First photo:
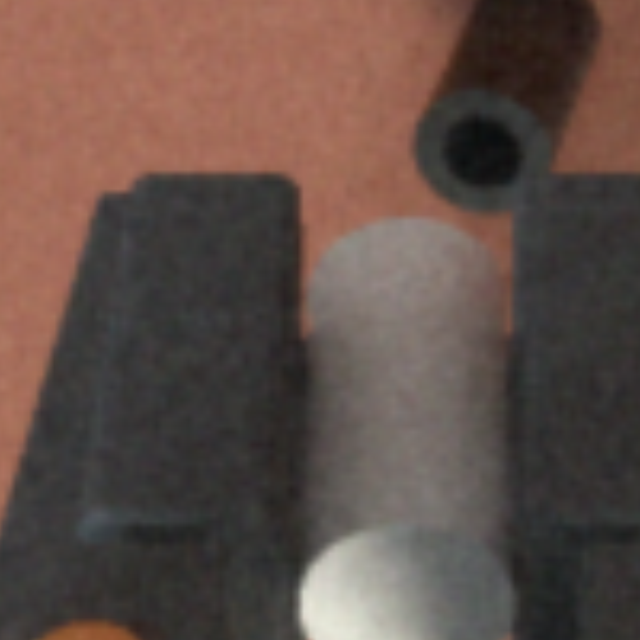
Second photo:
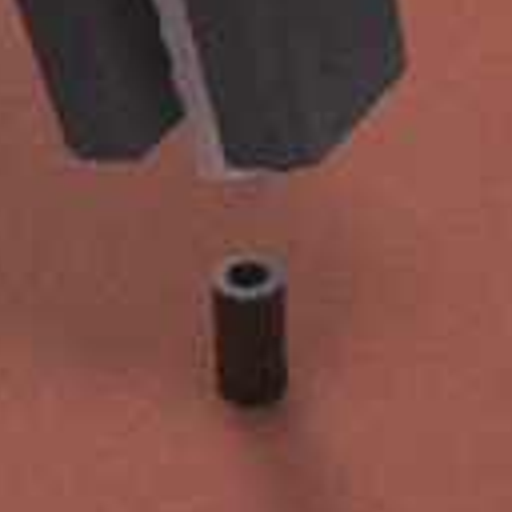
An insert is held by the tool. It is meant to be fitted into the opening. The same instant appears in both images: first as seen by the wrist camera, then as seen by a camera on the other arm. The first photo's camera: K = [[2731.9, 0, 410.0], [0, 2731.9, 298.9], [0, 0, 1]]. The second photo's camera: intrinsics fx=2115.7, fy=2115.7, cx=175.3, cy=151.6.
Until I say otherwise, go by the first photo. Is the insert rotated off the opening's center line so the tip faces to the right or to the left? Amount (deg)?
left, 13°
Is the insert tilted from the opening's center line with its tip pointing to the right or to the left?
left
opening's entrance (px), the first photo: (481, 153)
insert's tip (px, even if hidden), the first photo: (408, 247)
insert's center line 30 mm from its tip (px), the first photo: (407, 600)
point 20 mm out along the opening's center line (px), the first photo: (404, 334)
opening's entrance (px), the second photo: (247, 275)
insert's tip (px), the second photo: (254, 197)
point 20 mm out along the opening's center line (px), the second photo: (241, 133)
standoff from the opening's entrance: 12.1 mm
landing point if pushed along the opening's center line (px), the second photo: (258, 281)
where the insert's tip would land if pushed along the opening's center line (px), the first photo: (455, 142)
